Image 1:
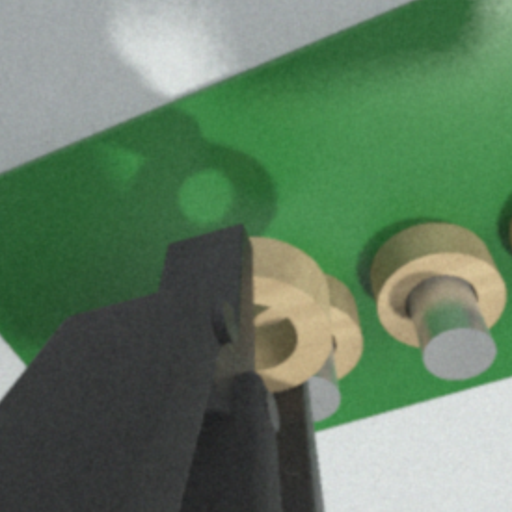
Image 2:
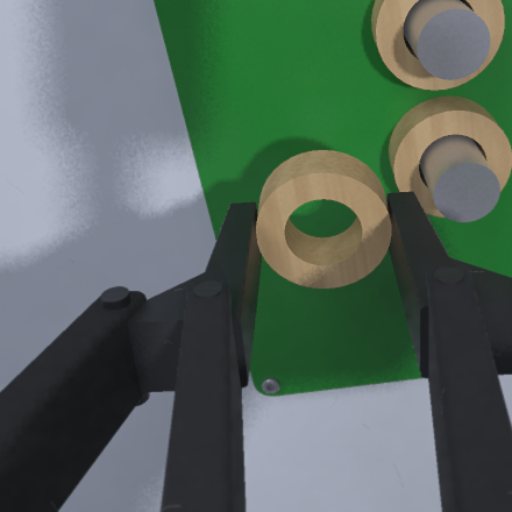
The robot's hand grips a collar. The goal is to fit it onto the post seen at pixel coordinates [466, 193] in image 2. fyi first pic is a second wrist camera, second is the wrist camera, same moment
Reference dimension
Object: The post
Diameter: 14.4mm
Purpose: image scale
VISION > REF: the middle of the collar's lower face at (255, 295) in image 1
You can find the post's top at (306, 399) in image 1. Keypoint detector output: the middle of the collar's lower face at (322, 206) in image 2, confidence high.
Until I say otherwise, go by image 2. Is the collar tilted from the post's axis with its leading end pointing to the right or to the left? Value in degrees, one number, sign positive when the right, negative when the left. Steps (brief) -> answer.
Leading end at (322, 206)
10 mm back along its center line: (323, 230)
If it were straight, that would be at (323, 229)
The difference has a component of 1.0 px to the left
At about 4.82 px/mm, that's 1.0 / 4.82 = 0.2 mm
Its rear end leans asin(0.2 / 10) = 1° that way, so its leading end points to the right
=> 1
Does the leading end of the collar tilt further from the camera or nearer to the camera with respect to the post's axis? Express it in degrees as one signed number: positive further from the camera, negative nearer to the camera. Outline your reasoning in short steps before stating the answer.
If it were straight, the collar would be seen about 27° from end-on
It's seen about 30° from end-on
Its rear end leans 30 - 27 = 3° further from the camera, so its leading end points nearer to the camera
=> -3
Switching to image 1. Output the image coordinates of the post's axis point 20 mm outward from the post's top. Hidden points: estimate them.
(313, 489)
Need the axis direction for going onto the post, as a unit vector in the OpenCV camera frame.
[0.02, -0.47, 0.88]
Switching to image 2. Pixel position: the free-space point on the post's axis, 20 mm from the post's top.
(490, 239)
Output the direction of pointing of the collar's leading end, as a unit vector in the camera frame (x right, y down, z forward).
[0.04, -0.44, 0.90]
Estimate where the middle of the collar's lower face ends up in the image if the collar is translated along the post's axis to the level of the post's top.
(322, 205)
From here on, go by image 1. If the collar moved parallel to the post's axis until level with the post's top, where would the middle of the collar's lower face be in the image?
(255, 292)
